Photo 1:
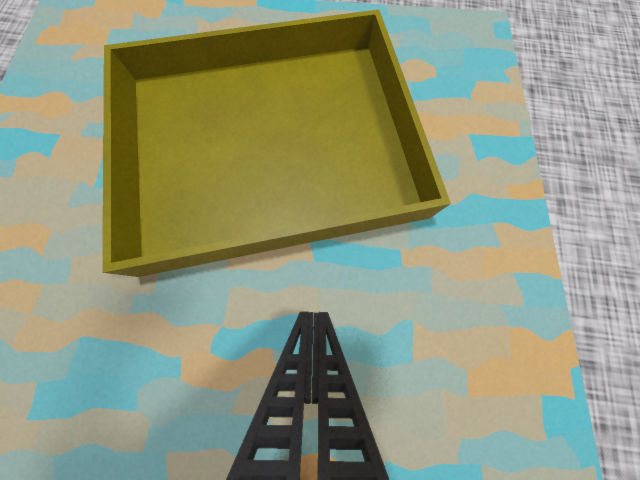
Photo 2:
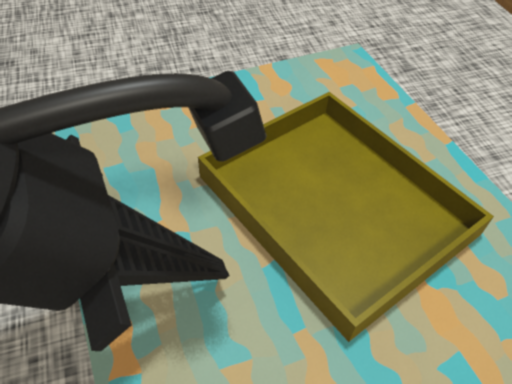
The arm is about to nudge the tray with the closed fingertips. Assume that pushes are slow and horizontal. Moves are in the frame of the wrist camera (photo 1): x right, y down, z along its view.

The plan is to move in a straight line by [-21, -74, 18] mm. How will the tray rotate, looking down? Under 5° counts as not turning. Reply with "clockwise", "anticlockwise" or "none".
none
